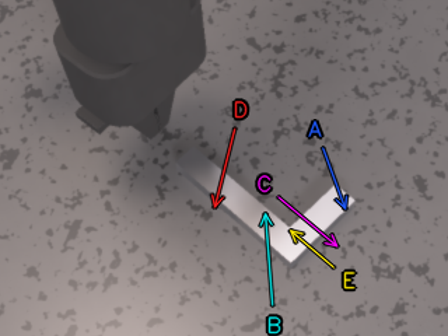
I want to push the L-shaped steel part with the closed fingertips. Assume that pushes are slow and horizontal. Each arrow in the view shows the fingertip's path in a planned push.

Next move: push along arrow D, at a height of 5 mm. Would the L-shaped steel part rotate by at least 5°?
Yes.
